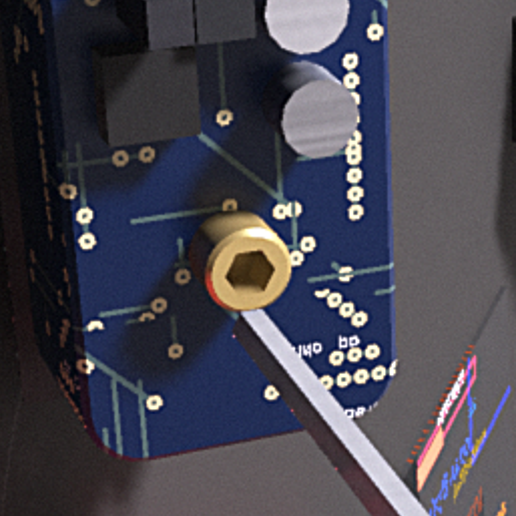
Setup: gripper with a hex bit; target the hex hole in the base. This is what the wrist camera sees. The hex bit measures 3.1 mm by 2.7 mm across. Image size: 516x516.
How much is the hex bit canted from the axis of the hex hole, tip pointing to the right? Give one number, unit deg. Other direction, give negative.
2

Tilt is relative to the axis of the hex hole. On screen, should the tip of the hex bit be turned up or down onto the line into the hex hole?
up
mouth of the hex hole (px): (250, 273)
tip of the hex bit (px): (251, 327)
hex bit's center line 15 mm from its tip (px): (312, 405)
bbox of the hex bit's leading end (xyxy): [231, 308, 271, 345]
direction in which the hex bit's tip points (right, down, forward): [-0.37, -0.40, 0.84]
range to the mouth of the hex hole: 17.3 cm
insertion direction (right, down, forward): [-0.40, -0.43, 0.81]
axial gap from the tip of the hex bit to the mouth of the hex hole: 10.0 mm
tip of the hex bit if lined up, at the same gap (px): (292, 321)
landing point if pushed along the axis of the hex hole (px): (210, 277)
